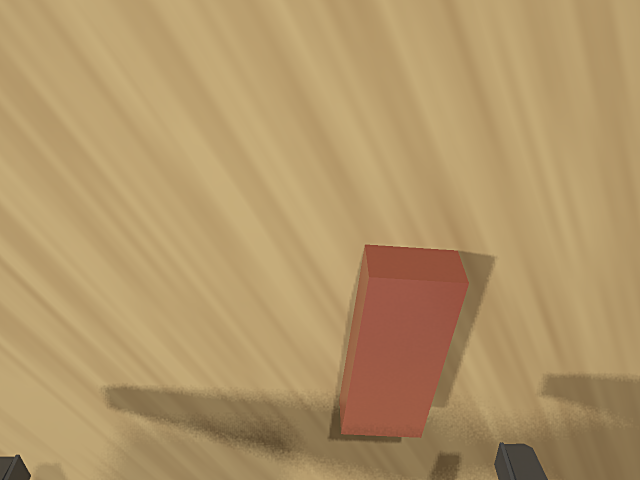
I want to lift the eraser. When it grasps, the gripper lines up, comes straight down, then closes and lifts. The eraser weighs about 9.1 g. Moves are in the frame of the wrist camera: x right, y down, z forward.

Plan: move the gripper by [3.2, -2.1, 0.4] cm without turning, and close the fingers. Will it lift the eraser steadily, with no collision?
Yes.
